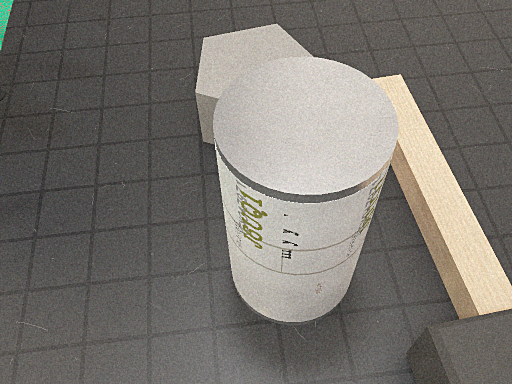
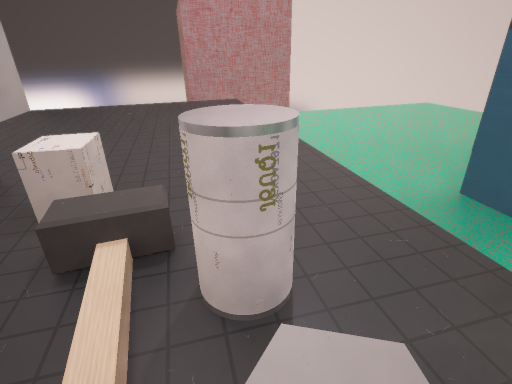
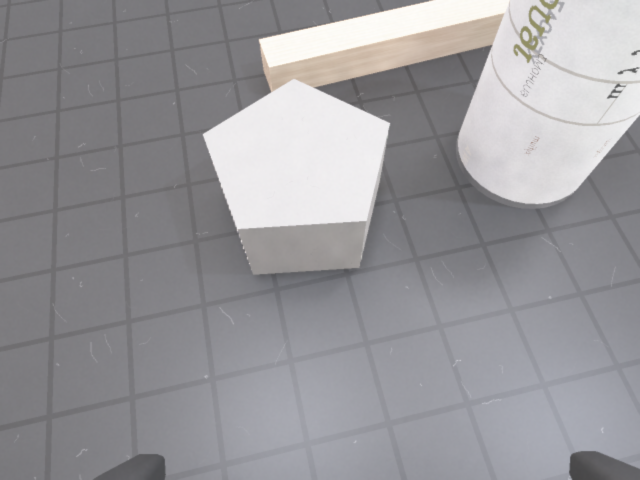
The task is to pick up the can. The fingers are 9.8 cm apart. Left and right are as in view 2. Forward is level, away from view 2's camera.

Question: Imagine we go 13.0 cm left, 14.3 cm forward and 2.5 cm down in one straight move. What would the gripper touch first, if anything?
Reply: The can
